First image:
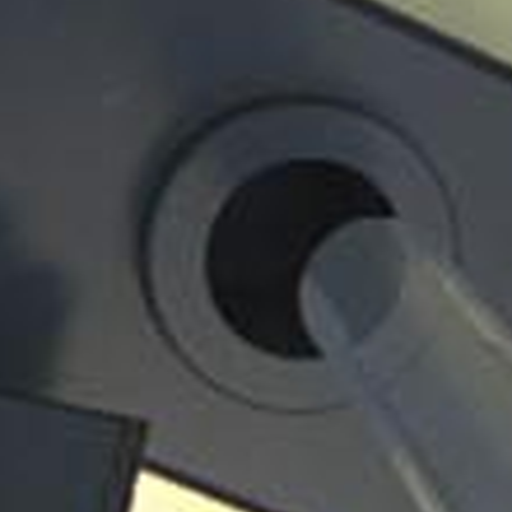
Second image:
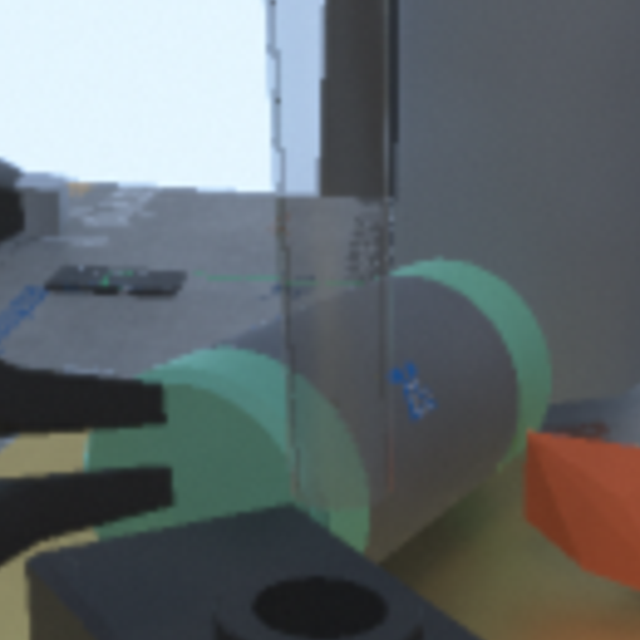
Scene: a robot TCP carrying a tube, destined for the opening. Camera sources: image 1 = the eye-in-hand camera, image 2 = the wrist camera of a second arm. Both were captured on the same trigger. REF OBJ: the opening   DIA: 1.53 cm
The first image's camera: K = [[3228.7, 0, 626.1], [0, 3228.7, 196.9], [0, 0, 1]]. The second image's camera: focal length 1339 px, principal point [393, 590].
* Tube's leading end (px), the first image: [377, 292]
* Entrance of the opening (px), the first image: [306, 259]
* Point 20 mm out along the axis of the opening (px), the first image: [365, 309]
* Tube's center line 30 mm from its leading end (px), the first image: [480, 433]
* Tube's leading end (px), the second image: [341, 486]
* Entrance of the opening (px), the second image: [320, 606]
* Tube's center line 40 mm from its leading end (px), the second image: [329, 95]
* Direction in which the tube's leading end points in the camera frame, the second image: [0.01, 0.85, 0.52]
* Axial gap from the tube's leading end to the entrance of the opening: 15 mm
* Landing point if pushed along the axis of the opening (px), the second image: [335, 611]
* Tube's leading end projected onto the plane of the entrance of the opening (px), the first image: [332, 256]

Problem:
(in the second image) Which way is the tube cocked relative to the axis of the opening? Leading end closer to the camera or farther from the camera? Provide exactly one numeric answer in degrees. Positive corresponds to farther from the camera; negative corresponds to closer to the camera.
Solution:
4.9

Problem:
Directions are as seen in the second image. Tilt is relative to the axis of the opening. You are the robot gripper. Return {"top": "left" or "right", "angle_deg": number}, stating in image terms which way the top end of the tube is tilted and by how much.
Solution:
{"top": "left", "angle_deg": 3.8}

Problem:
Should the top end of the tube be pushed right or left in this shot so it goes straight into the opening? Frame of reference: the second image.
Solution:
Right.

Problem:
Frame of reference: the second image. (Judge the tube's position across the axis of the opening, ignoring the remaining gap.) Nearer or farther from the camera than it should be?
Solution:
nearer
